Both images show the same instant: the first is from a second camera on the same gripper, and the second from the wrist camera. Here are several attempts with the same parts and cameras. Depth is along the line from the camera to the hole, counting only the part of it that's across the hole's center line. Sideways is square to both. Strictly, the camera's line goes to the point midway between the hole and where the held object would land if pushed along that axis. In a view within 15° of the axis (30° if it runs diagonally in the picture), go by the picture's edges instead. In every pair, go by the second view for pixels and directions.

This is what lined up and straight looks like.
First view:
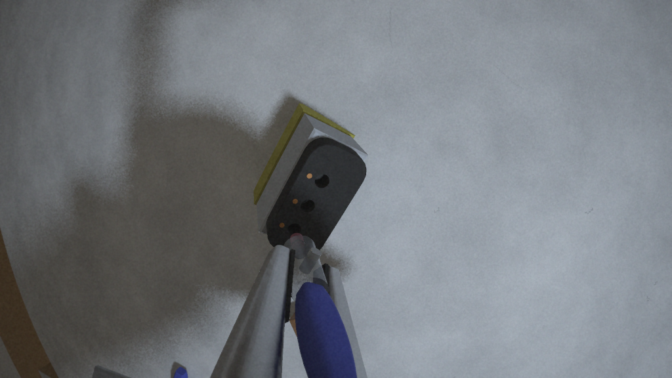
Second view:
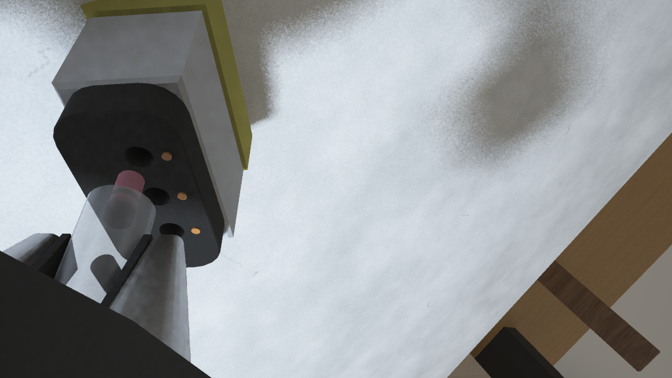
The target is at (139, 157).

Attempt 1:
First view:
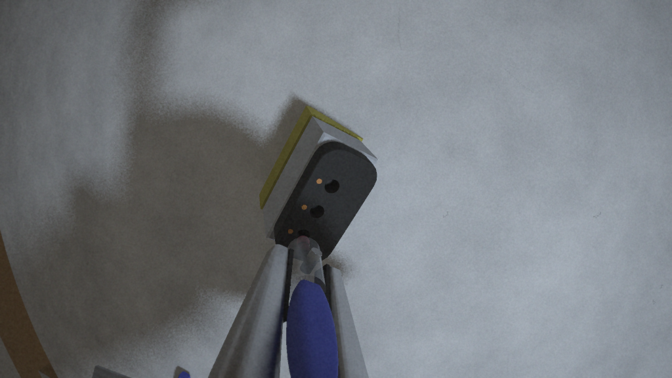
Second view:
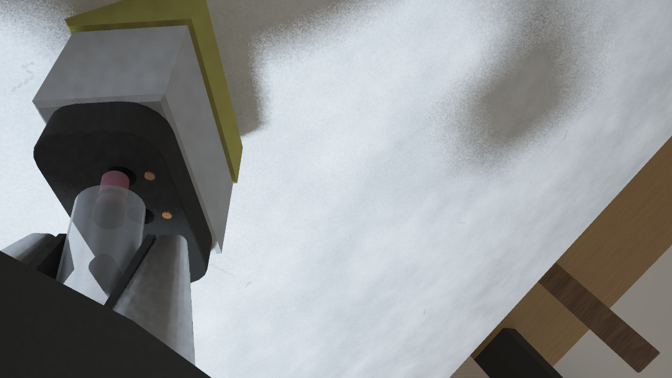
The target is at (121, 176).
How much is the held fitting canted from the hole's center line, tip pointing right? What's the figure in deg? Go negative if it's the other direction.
-7
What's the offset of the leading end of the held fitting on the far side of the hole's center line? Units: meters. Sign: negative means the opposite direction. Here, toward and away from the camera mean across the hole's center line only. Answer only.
-0.0009

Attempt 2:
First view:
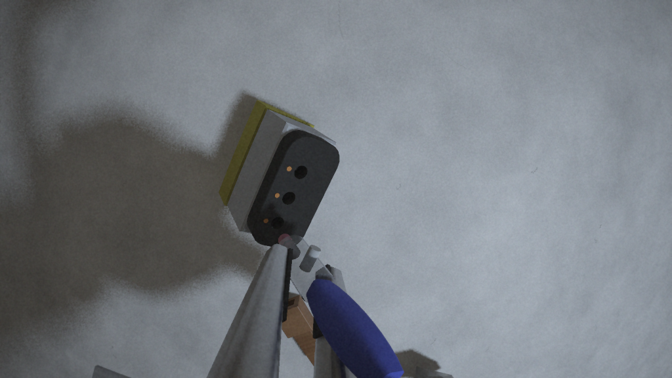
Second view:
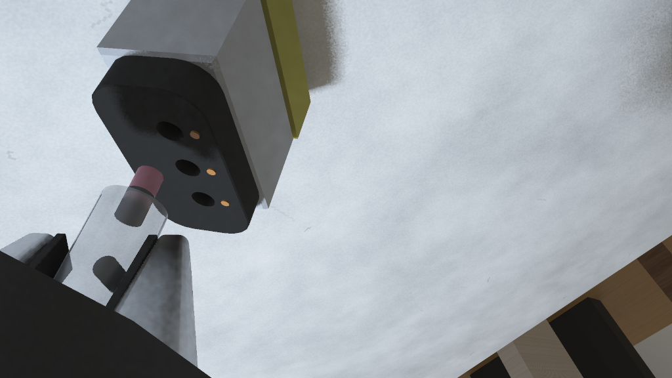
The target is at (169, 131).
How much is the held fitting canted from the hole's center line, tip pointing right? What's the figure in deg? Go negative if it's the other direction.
-1
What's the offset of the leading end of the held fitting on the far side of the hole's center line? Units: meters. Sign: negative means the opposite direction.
-0.0015

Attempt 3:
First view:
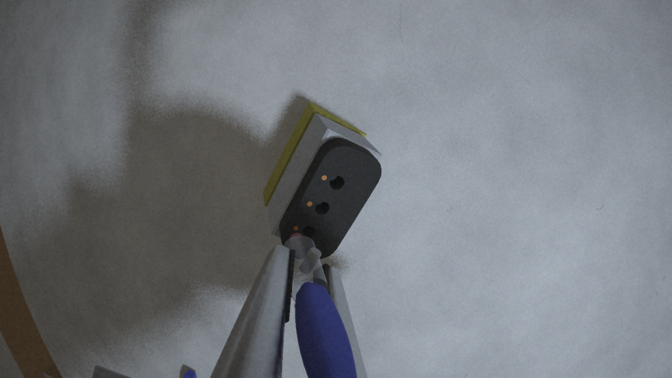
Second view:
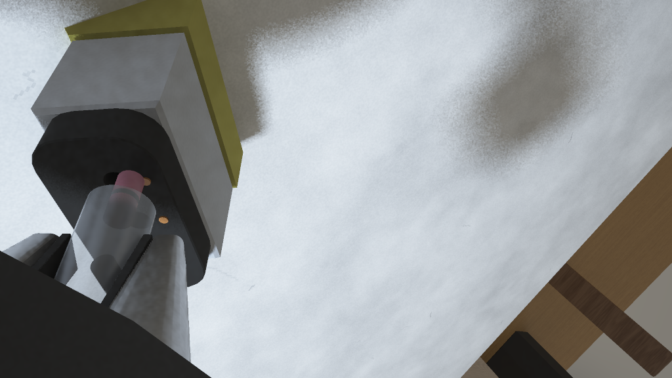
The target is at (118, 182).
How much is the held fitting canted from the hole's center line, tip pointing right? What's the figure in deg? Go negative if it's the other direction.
-1
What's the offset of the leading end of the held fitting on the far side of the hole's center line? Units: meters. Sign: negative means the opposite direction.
-0.0048

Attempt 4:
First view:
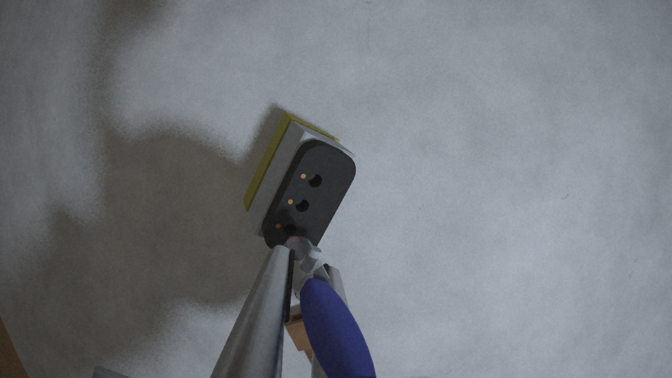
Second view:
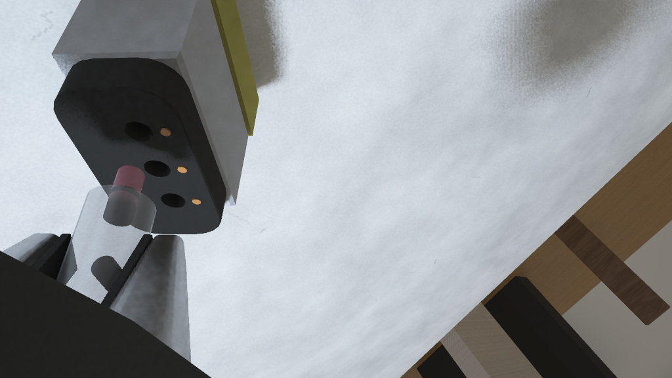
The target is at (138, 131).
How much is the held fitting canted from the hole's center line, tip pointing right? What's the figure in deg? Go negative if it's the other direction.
-1
